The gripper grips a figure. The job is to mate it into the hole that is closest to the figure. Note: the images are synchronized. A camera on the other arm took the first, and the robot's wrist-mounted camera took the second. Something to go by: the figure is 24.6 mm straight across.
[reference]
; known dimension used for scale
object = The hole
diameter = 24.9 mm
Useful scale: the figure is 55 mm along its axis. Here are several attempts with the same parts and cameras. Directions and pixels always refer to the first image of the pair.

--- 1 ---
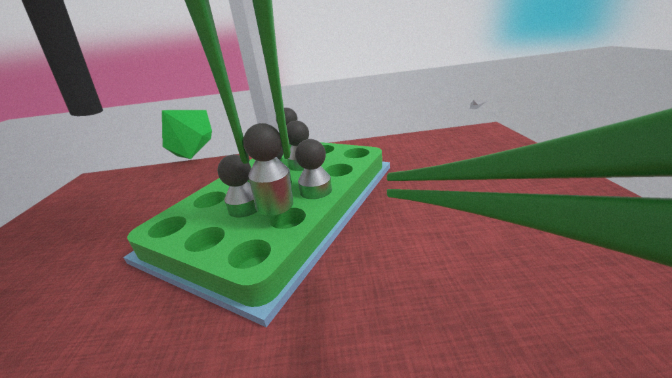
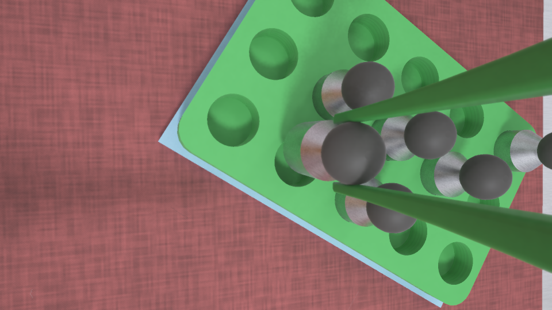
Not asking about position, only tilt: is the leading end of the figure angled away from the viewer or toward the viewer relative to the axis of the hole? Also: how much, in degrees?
away, 3°
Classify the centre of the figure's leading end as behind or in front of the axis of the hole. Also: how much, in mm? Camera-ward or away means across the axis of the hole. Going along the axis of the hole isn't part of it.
behind, 2 mm
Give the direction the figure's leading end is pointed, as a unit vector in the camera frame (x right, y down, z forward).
[0.05, 0.85, 0.52]

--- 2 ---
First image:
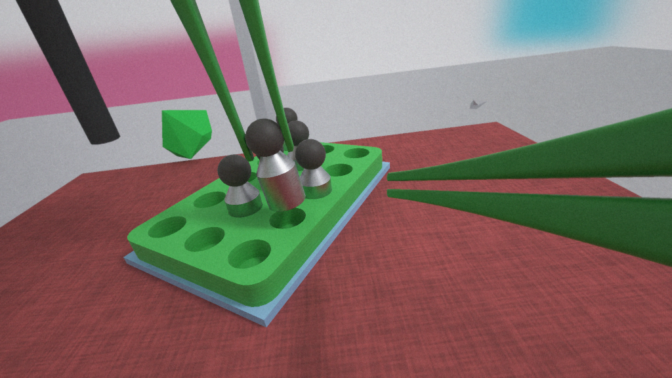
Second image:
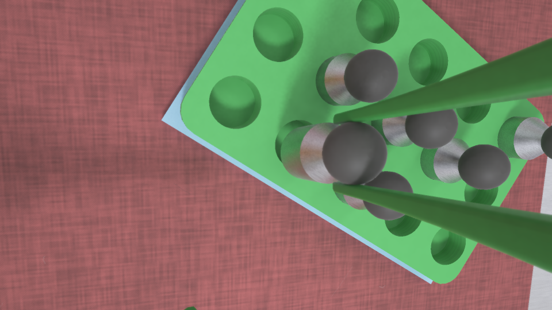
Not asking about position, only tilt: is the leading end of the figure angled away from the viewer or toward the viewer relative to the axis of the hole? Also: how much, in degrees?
toward, 3°
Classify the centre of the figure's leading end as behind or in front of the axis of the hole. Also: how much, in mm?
in front, 2 mm
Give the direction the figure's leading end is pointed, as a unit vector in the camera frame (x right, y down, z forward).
[0.22, 0.86, 0.46]

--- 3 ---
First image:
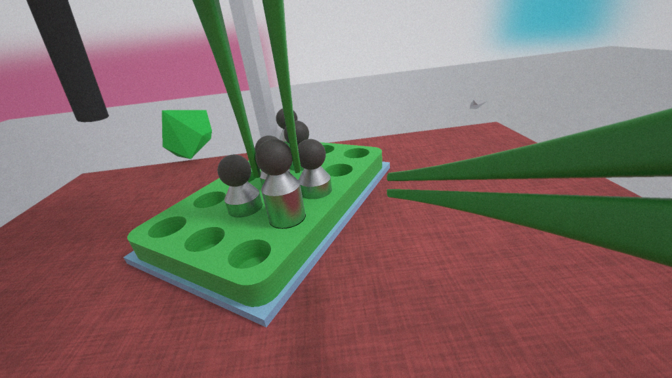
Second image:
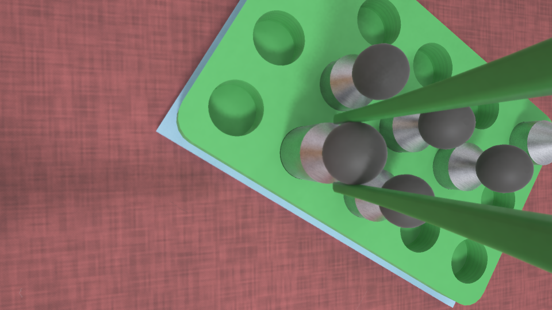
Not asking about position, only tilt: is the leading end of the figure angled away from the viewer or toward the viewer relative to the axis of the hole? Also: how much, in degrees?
0°
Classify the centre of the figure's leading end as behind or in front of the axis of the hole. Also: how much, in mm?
0 mm
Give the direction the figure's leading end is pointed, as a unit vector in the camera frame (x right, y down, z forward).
[0.10, 0.87, 0.48]

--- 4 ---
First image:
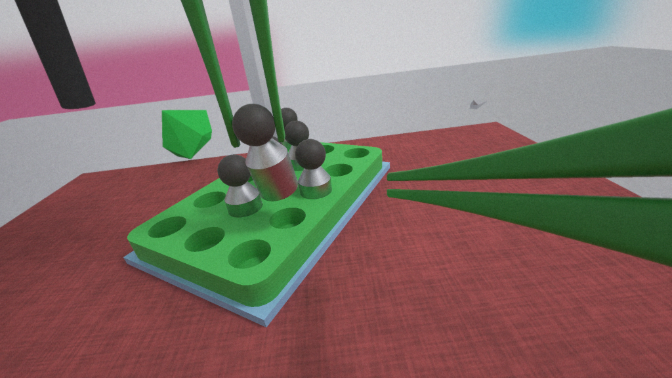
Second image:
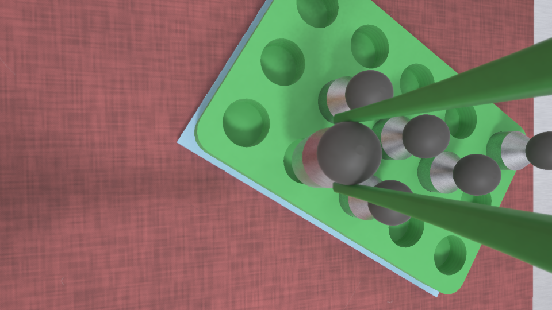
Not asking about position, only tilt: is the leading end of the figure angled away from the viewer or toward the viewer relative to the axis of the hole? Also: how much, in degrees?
away, 9°
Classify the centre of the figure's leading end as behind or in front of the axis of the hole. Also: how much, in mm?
in front, 4 mm
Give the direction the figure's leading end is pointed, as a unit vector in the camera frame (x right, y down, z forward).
[0.18, 0.75, 0.63]

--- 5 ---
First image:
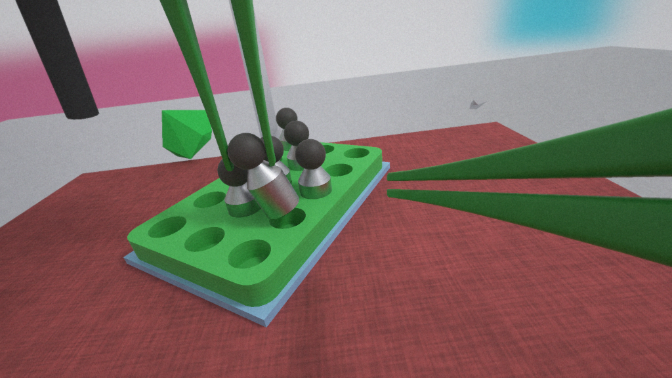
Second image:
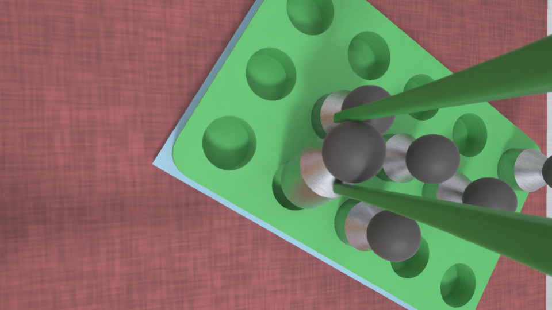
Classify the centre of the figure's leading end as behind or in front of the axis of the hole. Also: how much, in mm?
behind, 2 mm
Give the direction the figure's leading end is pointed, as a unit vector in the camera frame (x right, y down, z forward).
[0.42, 0.79, 0.45]
